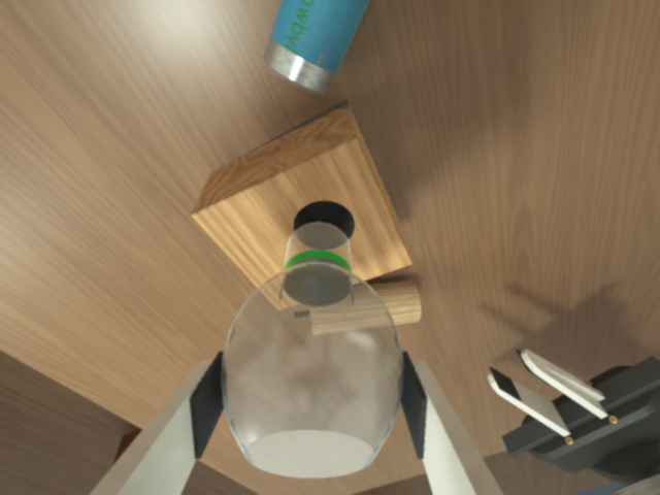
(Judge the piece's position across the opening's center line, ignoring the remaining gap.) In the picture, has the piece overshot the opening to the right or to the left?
It has overshot to the left.

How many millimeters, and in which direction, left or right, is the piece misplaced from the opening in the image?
2.7 mm, left

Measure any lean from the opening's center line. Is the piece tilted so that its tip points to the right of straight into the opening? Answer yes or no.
yes

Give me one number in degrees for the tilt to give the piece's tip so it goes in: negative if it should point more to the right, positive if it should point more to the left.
+2°

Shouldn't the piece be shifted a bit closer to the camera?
No

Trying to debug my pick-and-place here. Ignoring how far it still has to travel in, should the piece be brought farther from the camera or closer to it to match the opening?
Farther
